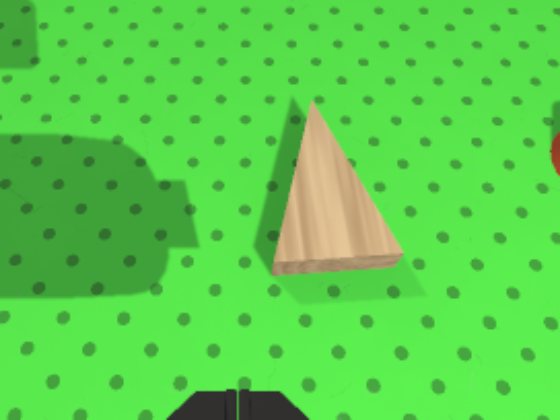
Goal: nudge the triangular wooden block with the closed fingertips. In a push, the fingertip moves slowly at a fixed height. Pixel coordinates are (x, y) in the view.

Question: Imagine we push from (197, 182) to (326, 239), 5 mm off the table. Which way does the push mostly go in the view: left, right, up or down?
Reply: right

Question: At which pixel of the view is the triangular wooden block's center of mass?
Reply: (326, 207)

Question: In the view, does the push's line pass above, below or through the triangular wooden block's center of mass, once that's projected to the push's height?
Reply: Below it

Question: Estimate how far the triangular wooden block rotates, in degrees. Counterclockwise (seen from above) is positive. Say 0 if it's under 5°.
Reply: 49
